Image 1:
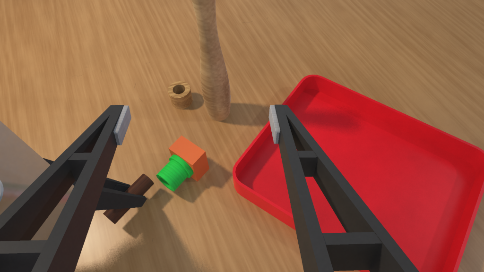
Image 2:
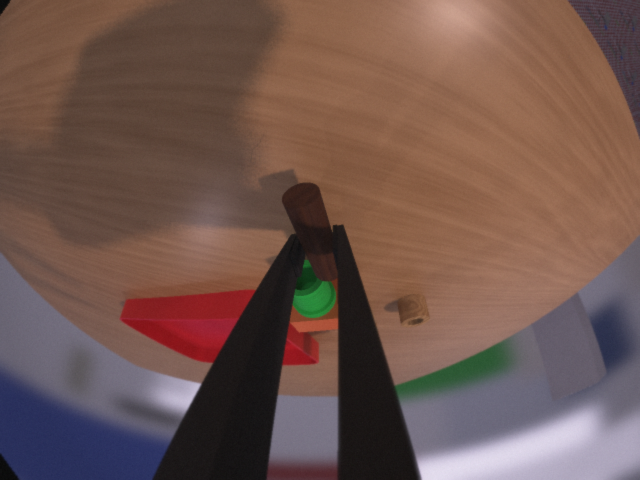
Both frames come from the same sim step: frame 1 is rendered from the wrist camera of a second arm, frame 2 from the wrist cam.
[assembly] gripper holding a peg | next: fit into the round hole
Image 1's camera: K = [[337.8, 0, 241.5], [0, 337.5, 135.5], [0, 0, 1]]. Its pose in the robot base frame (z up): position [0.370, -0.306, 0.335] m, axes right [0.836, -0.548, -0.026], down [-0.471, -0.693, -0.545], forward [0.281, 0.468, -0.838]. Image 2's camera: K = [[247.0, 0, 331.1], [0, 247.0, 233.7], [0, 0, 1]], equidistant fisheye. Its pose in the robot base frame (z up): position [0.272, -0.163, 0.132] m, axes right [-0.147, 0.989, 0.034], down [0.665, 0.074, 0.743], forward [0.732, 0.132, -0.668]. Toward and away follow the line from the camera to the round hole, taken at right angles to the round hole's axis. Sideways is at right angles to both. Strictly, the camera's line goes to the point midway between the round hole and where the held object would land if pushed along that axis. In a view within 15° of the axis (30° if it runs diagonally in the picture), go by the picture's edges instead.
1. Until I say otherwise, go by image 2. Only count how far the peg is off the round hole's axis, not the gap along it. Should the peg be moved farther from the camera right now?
Yes

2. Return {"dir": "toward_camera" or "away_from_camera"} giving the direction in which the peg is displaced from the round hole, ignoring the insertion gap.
{"dir": "toward_camera"}

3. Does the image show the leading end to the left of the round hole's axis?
No

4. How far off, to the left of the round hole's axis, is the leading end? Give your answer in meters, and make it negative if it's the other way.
-0.0127
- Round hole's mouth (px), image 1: x=165, y=183
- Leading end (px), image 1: x=148, y=178
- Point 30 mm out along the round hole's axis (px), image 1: x=140, y=209
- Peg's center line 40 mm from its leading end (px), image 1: x=113, y=214
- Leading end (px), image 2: x=328, y=269
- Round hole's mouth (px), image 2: x=303, y=277
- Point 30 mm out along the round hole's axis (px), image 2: x=282, y=238
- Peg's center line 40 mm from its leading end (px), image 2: x=304, y=205
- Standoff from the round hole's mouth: 0.0062 m
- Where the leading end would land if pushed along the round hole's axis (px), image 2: x=331, y=276
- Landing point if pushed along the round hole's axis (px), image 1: x=153, y=173

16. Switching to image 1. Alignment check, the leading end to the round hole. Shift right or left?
Right

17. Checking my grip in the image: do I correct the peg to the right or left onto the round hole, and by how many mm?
Right, 13.2 mm

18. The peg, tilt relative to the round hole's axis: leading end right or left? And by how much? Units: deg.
0 degrees
